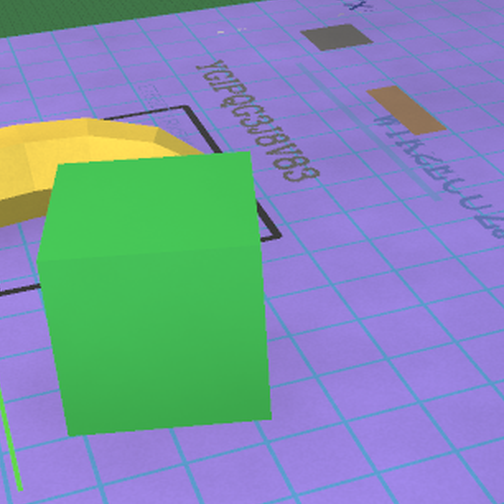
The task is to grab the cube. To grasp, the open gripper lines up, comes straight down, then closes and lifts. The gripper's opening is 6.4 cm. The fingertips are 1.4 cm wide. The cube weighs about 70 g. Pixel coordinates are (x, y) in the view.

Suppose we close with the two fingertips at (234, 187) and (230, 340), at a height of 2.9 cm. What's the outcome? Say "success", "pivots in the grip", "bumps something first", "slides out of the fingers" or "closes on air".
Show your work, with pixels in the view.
Way in: clear.
The fingers overlap it by 1.4 cm from their tips.
Width at the pads: 4.2 cm
Once gripped, the pads press on it head-on.
Weight: about 70 g
Center of mass: (162, 288), 1.8 cm horizontally from the middle of where it's gripped
The pads can hold that.
Answer: success
